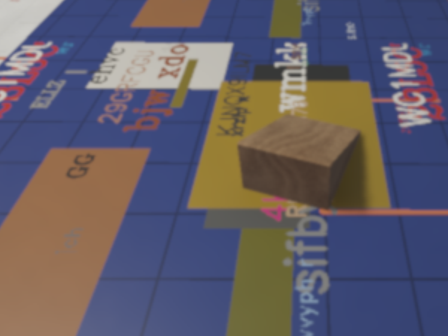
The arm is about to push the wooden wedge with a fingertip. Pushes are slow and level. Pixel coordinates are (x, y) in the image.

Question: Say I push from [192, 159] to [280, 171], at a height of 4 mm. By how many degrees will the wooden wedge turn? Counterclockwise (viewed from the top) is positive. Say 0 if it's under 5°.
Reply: 31
